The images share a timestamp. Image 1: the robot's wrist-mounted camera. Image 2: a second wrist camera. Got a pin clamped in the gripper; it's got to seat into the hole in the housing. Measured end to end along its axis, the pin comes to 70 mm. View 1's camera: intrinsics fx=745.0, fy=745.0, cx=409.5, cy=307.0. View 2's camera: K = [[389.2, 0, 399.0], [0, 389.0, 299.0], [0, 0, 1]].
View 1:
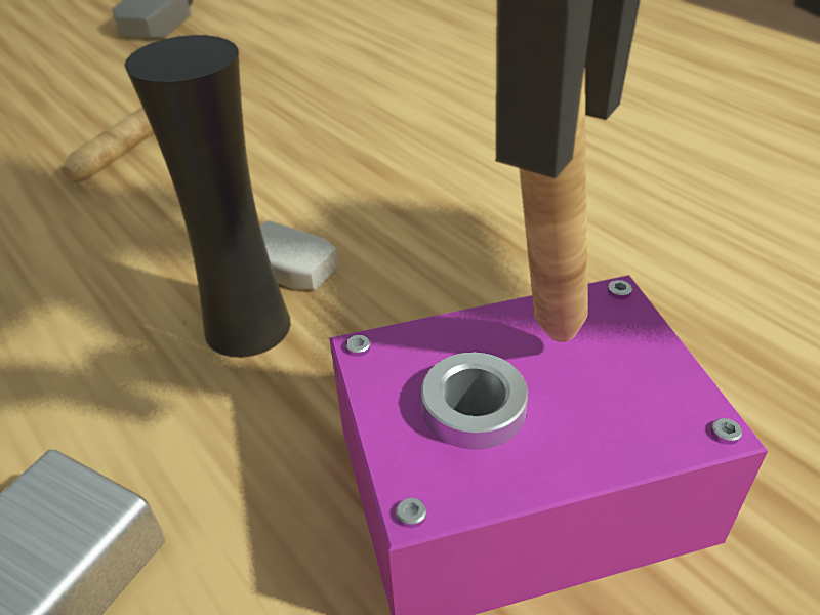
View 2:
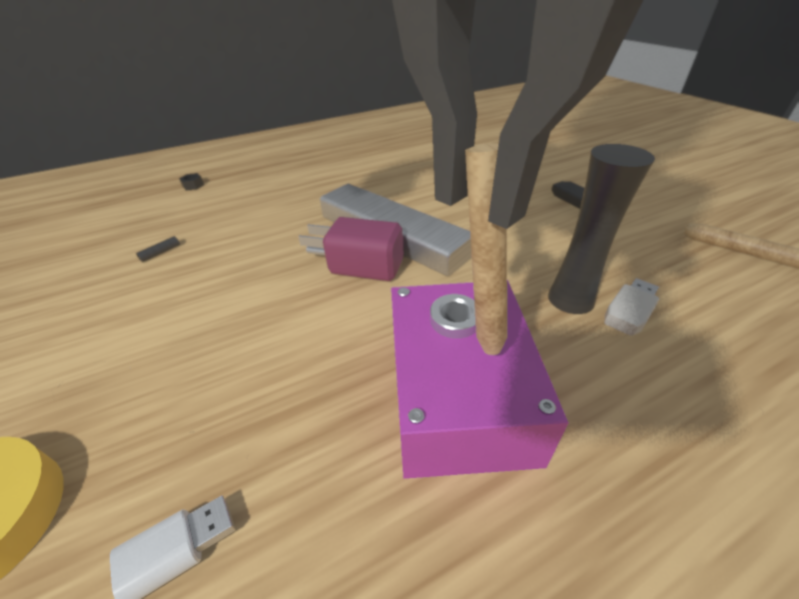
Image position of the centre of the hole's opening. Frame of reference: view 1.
[474, 388]
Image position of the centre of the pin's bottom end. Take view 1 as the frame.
[561, 330]
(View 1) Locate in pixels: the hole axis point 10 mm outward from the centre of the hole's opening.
[475, 352]
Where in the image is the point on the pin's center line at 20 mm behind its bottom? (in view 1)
[558, 266]
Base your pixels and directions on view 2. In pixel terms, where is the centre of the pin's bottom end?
[492, 349]
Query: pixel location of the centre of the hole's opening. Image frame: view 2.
[455, 310]
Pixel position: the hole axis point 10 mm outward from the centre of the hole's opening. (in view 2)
[457, 291]
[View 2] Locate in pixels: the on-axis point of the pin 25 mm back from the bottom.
[490, 289]
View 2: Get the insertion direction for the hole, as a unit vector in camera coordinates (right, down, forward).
[0.03, 0.74, 0.67]
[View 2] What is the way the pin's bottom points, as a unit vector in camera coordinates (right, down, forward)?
[0.15, 0.85, 0.51]
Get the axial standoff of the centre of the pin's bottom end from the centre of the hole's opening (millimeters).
0.8
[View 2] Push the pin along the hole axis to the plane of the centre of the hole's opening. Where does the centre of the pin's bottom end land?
[491, 351]
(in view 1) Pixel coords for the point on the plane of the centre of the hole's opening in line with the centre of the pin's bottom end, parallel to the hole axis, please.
[561, 333]
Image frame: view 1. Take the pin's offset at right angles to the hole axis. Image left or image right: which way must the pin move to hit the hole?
Image left
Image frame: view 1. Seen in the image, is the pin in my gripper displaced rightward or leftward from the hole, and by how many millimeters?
Rightward, 16.2 mm
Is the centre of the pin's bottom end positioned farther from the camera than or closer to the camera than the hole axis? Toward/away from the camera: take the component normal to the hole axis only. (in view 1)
farther
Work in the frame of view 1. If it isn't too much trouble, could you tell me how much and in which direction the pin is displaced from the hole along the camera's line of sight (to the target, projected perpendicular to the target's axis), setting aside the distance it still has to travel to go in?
18.1 mm away from the camera
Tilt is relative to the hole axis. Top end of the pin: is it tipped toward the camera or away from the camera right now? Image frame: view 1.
toward
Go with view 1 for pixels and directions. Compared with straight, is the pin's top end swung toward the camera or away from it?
The top end is swung toward the camera.
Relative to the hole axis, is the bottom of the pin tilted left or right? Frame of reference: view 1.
right
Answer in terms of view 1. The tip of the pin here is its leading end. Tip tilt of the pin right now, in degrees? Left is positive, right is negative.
-8°
